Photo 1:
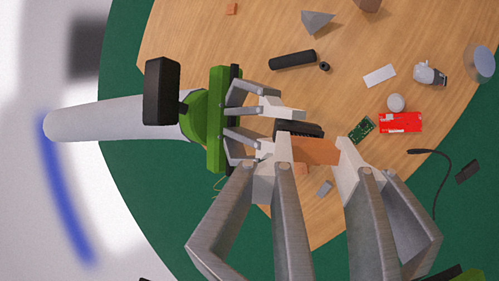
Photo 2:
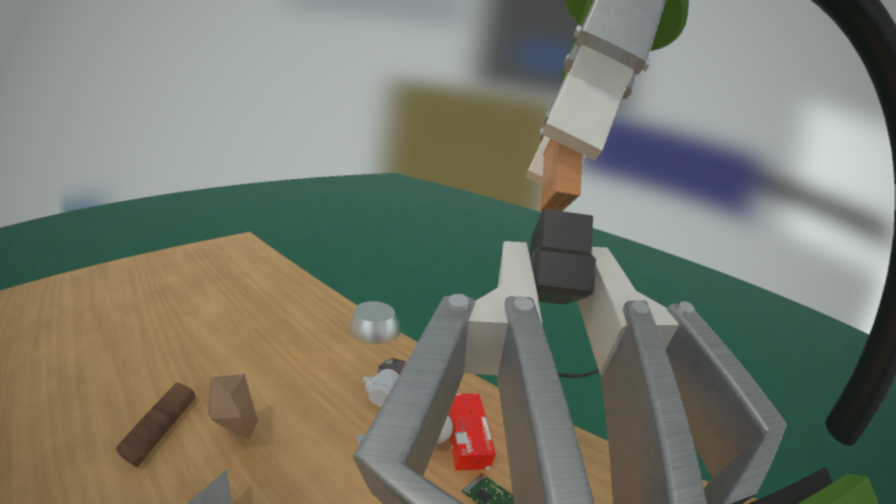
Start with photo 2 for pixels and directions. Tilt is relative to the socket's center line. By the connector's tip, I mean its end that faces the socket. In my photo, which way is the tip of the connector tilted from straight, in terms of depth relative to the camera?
Away from the camera
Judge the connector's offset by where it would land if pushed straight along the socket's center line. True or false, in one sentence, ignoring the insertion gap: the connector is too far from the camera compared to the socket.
True, it is too far from the camera.
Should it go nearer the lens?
Yes
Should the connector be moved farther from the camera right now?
No
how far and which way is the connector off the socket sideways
0.7 mm left
